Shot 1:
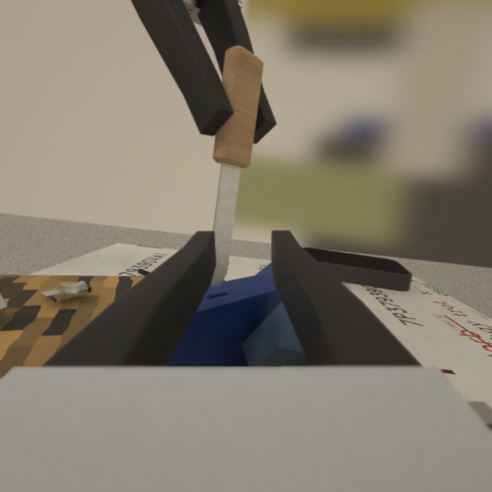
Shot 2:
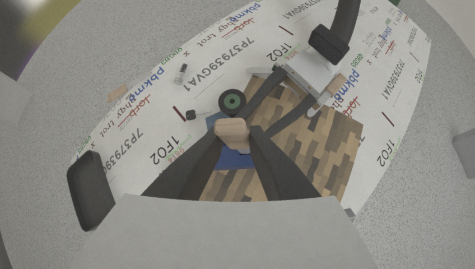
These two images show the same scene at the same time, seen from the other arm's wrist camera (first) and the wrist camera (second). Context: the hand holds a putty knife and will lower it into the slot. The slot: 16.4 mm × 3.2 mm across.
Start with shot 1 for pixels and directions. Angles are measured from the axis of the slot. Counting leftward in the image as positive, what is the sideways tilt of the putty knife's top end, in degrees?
-1.9°
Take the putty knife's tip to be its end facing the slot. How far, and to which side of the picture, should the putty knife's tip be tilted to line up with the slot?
1.9° to the right
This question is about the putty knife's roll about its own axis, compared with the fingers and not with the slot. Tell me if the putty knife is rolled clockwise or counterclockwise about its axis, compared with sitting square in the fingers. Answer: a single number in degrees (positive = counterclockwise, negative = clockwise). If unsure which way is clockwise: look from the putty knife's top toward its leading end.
0.1
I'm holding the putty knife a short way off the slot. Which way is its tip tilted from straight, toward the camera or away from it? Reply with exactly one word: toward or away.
toward
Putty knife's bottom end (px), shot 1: (215, 286)
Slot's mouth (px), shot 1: (218, 294)
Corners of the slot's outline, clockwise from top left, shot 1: (206, 296), (226, 291), (229, 293), (210, 297)
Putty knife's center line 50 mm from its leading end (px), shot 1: (226, 204)
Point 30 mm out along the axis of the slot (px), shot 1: (223, 246)
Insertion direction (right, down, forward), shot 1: [-0.11, 0.98, 0.17]
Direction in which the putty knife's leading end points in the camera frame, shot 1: [-0.14, 0.98, 0.12]
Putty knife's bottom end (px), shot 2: (246, 153)
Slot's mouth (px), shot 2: (245, 153)
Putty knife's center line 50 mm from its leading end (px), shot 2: (242, 147)
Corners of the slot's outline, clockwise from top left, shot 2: (239, 152), (250, 151), (250, 154), (239, 154)
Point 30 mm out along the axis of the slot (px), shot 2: (244, 149)
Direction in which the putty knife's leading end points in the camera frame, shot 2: [0.14, 0.25, 0.96]
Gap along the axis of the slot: 0.0052 m
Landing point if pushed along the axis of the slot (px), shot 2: (246, 154)
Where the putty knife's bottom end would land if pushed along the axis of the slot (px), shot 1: (215, 294)
